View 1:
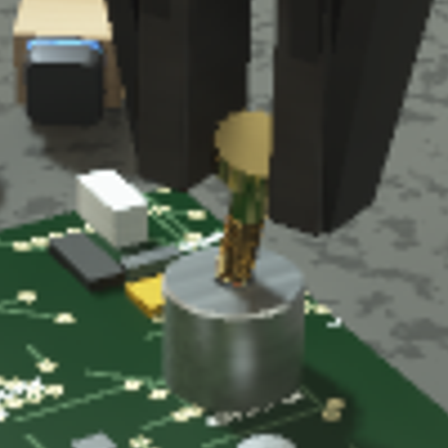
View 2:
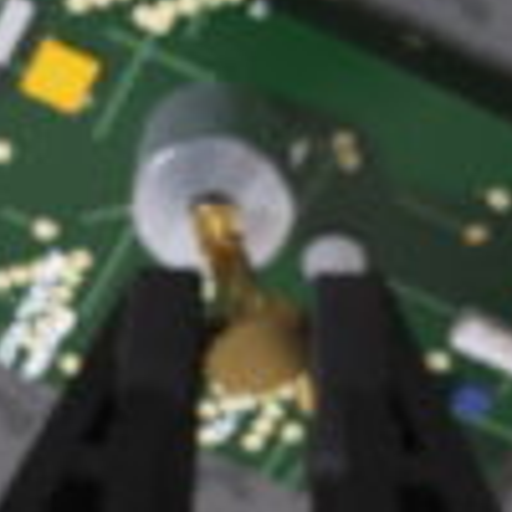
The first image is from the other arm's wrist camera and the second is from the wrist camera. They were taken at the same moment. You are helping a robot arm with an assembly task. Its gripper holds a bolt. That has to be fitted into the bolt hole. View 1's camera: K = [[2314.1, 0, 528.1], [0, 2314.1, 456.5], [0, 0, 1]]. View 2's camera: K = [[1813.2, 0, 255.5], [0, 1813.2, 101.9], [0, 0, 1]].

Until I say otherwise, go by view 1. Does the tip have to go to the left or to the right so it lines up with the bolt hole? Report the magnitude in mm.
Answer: 0.0 mm
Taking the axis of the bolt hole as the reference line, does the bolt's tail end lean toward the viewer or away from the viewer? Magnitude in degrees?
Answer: toward, 16°
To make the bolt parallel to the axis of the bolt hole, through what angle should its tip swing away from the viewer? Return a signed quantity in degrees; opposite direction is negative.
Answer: -16
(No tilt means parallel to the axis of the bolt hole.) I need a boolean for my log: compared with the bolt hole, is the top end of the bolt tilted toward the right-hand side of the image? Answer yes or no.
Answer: yes
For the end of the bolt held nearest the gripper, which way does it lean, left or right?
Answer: right
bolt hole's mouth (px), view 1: (234, 279)
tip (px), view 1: (234, 271)
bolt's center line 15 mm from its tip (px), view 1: (256, 169)
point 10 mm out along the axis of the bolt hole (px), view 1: (235, 195)
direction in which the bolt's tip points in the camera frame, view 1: [-0.24, 0.63, 0.74]
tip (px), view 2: (212, 217)
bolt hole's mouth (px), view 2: (213, 212)
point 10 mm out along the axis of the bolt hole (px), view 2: (208, 271)
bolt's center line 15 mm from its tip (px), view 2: (251, 329)
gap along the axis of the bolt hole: 0.9 mm
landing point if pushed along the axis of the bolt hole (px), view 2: (213, 212)
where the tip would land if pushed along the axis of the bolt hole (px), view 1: (234, 279)
